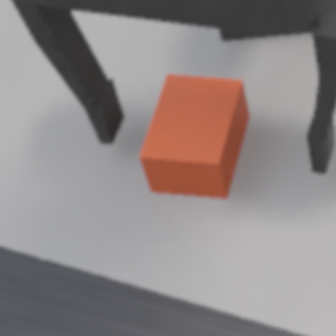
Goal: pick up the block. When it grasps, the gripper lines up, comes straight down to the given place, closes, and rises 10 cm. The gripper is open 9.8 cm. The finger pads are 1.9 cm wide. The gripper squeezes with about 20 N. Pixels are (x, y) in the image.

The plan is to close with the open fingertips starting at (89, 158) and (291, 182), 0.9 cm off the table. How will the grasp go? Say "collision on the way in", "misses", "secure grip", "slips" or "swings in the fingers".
secure grip
